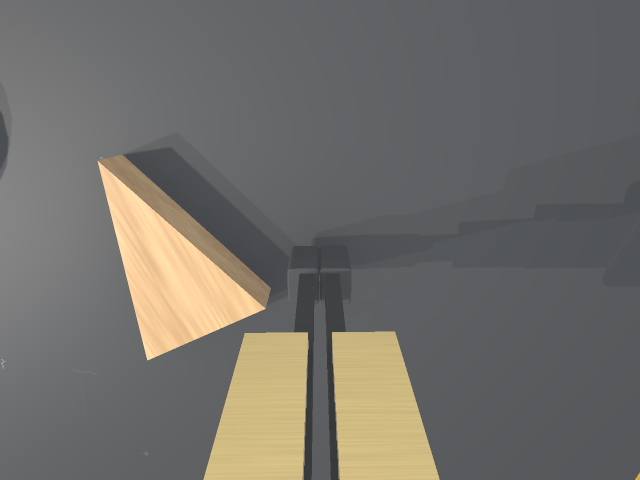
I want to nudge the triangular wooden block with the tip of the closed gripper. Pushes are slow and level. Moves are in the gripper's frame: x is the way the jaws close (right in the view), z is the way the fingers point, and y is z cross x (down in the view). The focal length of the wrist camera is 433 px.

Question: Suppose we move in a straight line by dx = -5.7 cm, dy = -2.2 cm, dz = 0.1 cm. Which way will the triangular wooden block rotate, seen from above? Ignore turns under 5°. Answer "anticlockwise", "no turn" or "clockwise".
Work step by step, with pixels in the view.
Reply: The push goes from (319, 261) to (158, 205).
In the view, it goes mostly left.
The center of mass is at (180, 272).
The push's line passes above the center of mass.
Pushing left, above the center of mass, turns it counterclockwise.
Answer: anticlockwise
